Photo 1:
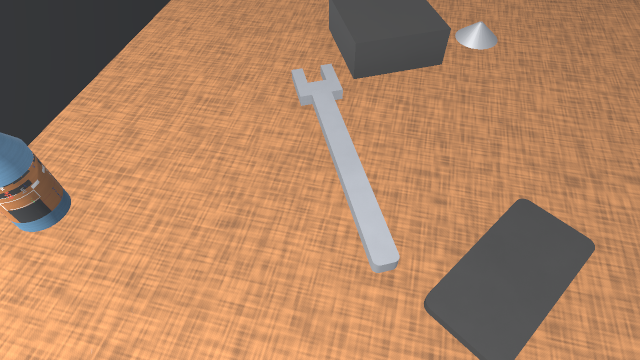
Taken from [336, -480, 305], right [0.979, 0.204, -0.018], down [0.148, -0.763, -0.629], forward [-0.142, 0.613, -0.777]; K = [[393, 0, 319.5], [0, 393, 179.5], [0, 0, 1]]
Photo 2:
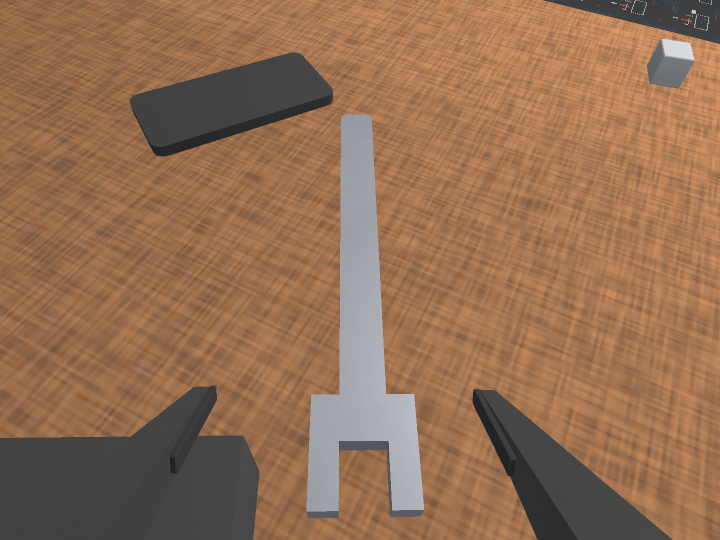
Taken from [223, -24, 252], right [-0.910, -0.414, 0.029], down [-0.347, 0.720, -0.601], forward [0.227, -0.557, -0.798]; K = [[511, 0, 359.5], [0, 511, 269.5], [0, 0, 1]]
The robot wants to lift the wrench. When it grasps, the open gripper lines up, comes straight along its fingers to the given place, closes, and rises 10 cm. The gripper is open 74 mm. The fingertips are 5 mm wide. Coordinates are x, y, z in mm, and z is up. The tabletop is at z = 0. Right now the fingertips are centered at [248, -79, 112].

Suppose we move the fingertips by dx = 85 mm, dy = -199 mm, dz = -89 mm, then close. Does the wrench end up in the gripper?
No.

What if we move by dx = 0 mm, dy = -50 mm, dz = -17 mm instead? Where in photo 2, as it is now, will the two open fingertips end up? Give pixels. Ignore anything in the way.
[303, 295] and [502, 298]

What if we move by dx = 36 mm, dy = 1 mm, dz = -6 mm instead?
[121, 356] and [358, 359]

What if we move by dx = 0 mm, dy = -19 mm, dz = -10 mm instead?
[256, 355] and [483, 358]
